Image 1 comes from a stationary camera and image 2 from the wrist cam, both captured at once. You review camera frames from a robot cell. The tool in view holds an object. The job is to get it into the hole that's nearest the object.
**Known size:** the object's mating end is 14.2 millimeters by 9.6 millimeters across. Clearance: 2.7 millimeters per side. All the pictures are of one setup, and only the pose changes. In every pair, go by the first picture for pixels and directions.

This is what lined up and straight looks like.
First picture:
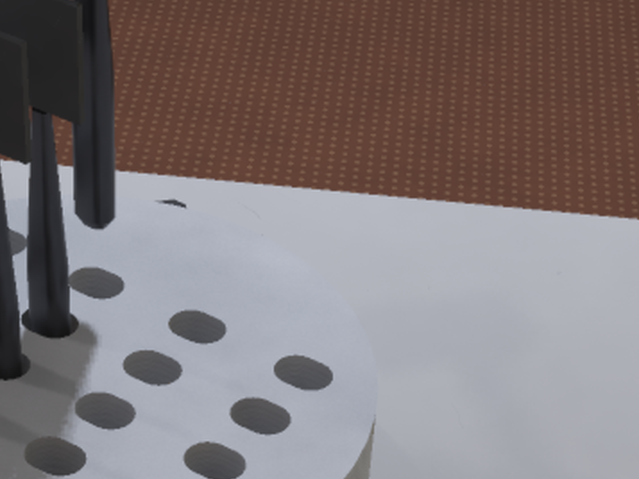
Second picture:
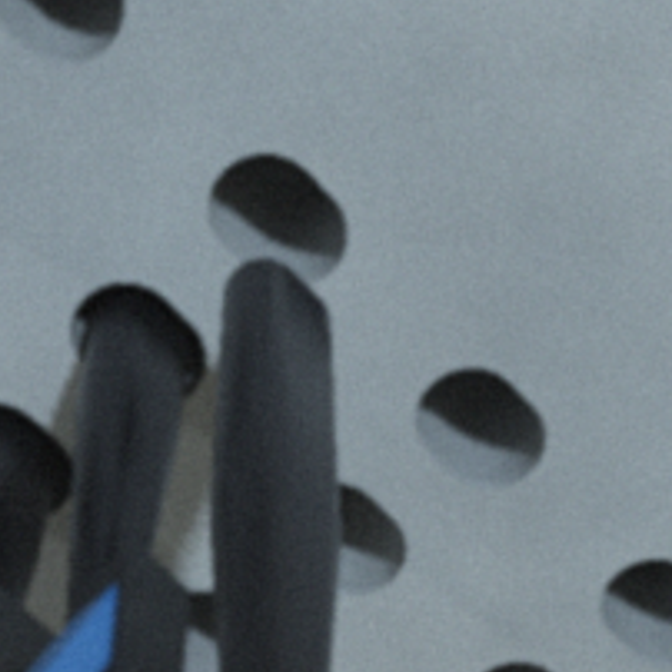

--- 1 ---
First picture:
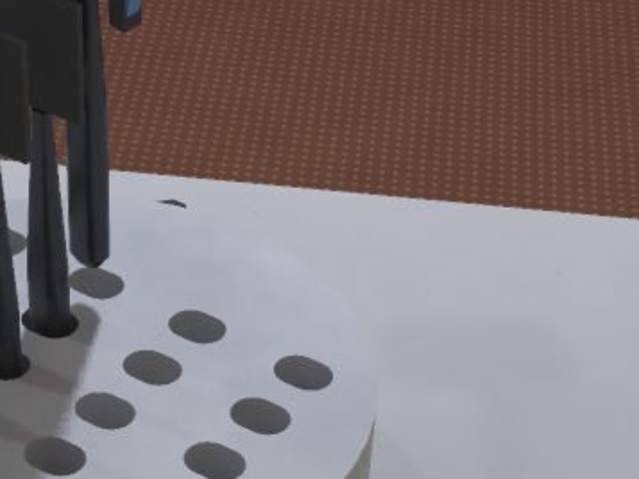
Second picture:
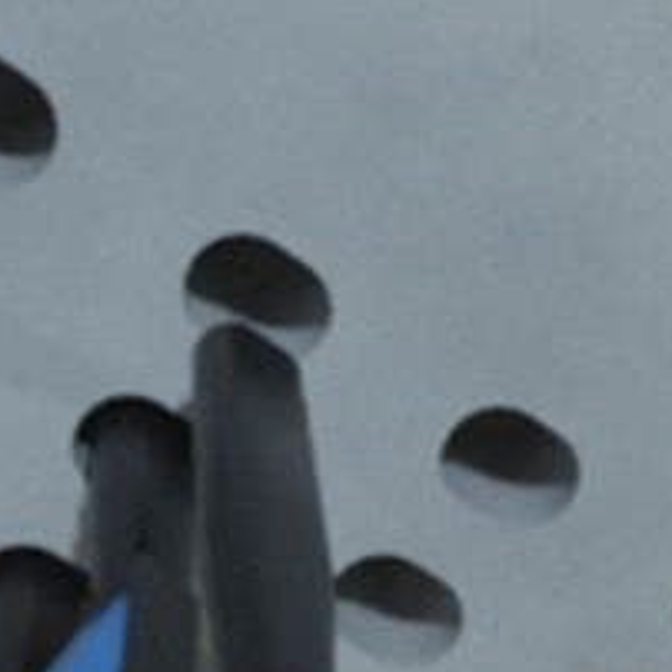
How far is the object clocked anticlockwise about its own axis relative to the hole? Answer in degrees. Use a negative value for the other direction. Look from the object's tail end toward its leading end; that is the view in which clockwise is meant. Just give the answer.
-1

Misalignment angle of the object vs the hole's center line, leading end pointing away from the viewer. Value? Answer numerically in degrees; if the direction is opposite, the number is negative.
0

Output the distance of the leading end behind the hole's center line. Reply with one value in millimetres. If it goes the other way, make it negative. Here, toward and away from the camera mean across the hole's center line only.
-3.3

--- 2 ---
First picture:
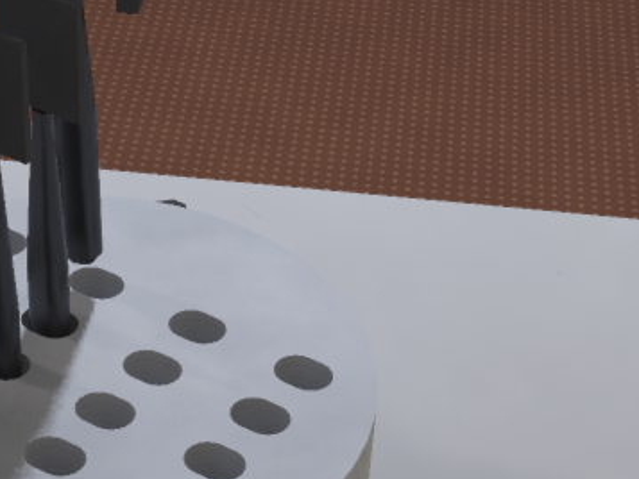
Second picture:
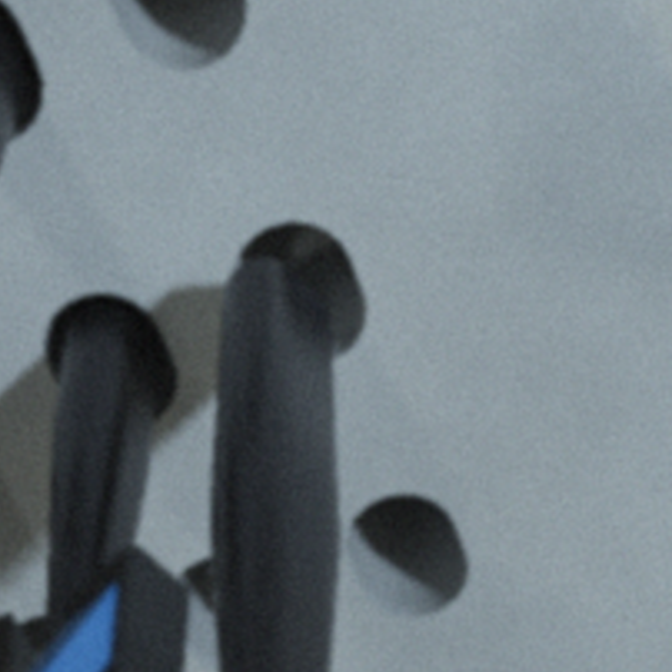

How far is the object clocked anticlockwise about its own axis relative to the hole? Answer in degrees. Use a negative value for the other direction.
22

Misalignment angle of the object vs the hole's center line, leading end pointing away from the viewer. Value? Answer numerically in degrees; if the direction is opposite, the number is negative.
0

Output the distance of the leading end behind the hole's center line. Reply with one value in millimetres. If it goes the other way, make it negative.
1.6

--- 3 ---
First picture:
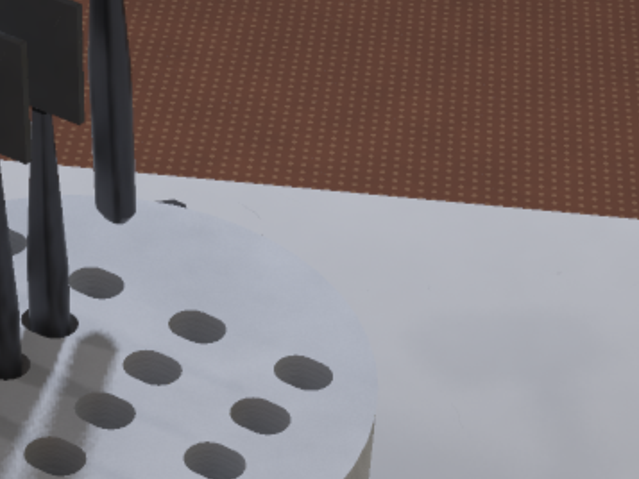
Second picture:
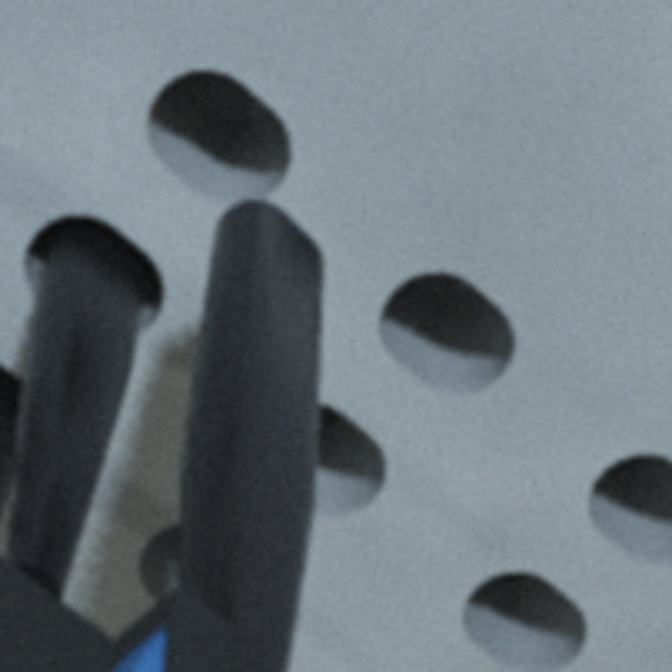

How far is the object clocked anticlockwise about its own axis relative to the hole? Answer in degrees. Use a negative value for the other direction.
-4

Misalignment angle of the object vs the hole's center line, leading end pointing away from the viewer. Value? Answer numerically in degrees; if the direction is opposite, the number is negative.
2

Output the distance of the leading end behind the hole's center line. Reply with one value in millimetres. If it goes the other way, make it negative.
-1.7

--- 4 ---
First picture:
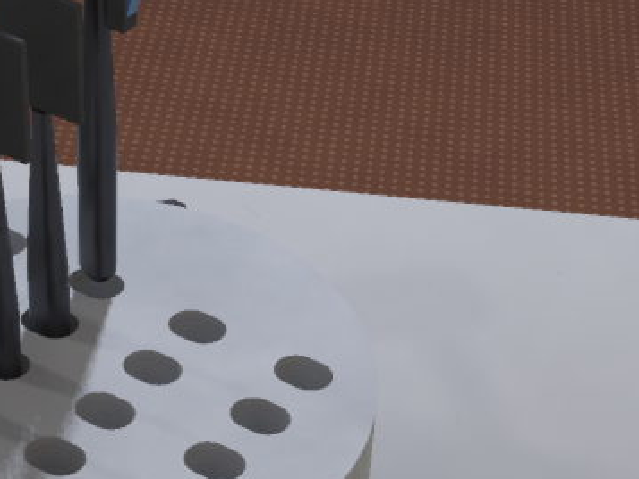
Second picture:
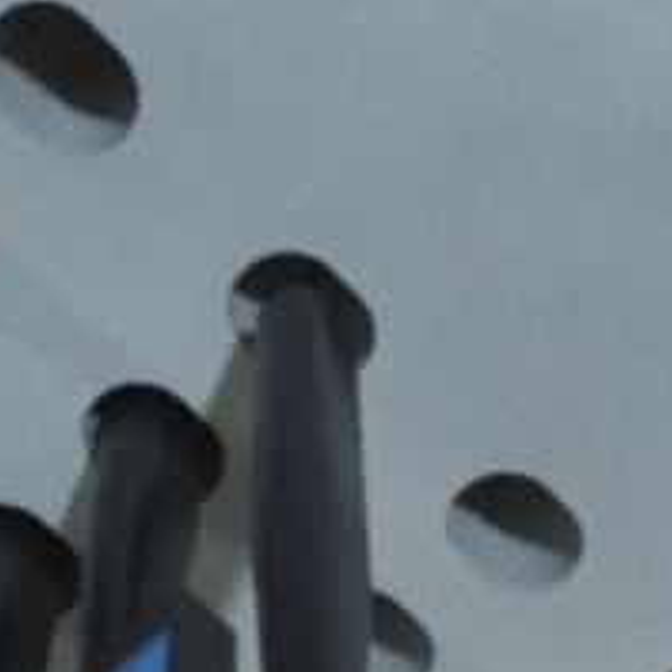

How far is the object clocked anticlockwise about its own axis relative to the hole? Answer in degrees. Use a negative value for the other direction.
-12

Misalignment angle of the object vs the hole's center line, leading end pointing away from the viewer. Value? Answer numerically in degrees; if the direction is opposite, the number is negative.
-2

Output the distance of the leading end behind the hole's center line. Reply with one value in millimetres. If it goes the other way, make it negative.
0.7

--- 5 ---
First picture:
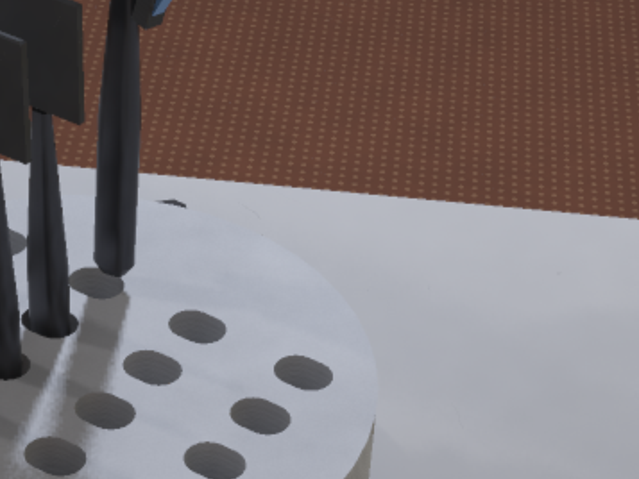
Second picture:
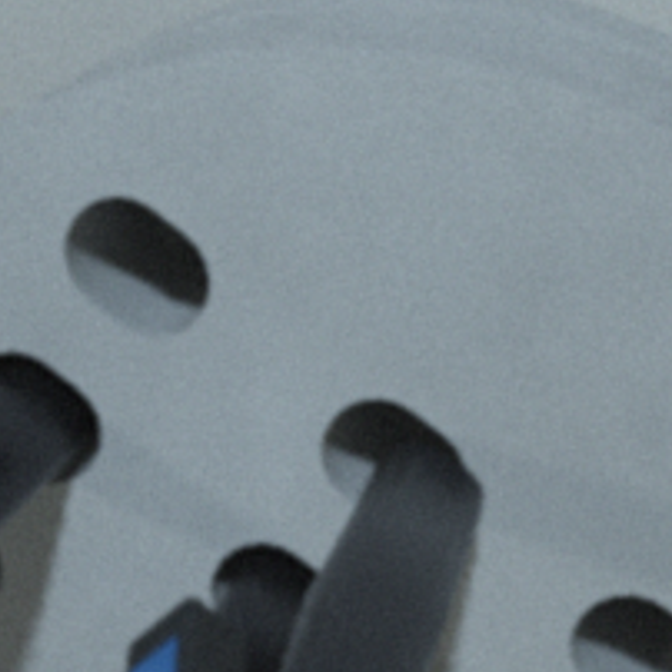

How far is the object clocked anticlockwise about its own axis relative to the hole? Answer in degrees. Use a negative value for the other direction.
8

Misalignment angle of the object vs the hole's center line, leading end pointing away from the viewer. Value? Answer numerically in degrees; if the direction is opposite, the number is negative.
-5

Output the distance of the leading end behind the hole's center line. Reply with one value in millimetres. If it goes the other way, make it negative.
0.1
